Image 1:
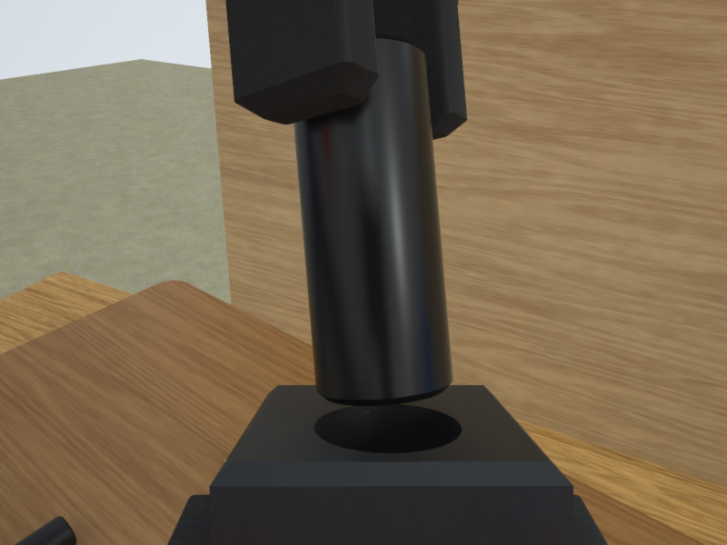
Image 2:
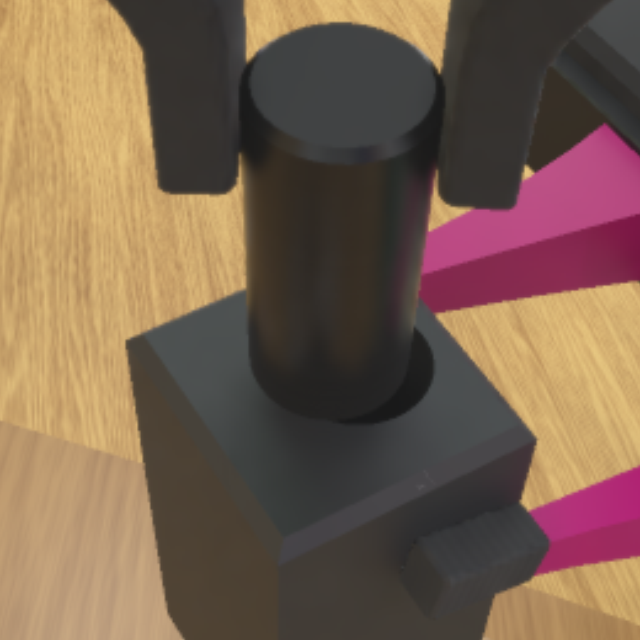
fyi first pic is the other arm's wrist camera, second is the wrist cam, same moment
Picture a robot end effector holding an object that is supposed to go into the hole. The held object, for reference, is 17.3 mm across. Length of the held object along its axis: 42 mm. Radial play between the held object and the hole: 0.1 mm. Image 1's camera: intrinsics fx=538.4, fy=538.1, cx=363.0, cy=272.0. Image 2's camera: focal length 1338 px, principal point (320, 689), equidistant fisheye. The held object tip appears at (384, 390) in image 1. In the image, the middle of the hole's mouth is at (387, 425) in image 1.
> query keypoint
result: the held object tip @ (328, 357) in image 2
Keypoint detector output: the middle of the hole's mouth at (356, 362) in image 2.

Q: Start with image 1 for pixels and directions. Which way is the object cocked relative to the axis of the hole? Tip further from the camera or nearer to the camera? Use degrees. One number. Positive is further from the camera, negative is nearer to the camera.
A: -3

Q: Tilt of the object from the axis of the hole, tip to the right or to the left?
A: right

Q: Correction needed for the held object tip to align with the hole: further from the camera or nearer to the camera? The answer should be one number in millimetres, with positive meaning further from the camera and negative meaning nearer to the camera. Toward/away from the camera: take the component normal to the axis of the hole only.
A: -3.7

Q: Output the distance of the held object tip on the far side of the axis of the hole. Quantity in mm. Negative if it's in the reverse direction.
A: 3.7
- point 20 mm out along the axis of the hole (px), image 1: (387, 258)
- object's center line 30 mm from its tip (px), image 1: (364, 154)
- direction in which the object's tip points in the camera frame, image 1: [0.08, 1.00, 0.00]
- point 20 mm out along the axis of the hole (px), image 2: (364, 237)
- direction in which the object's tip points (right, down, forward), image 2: [-0.02, 0.34, 0.94]
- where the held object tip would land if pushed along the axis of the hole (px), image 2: (328, 376)
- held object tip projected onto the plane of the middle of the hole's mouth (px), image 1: (384, 415)
